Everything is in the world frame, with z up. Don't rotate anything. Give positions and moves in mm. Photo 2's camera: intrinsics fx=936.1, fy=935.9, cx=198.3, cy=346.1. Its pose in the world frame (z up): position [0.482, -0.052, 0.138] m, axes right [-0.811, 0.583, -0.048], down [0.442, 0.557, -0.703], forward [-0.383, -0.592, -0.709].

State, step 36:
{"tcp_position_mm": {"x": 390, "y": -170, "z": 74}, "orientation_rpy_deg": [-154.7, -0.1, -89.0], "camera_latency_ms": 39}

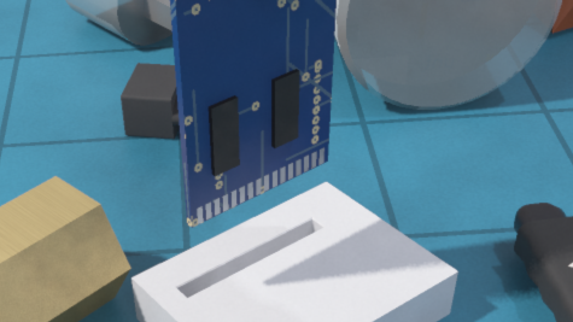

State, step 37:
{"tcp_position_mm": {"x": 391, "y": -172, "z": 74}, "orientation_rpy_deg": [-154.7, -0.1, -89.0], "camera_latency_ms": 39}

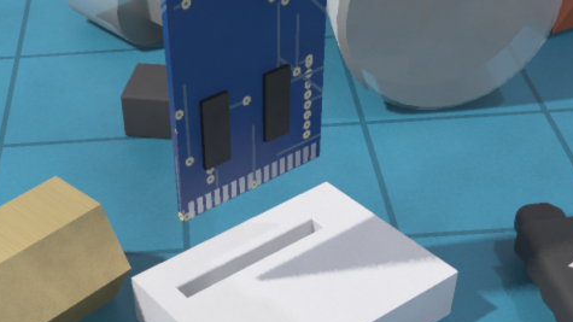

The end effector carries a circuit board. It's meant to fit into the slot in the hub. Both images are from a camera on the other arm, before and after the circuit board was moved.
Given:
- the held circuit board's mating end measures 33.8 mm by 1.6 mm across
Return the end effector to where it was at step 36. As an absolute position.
{"x": 390, "y": -170, "z": 74}
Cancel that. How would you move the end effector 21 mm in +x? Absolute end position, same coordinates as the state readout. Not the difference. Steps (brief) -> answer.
Now at {"x": 391, "y": -172, "z": 74}
Move by {"x": 21, "y": 0, "z": 0}
x: 391 + 21 = 412
y: -172 + 0 = -172
z: 74 + 0 = 74
So: {"x": 412, "y": -172, "z": 74}
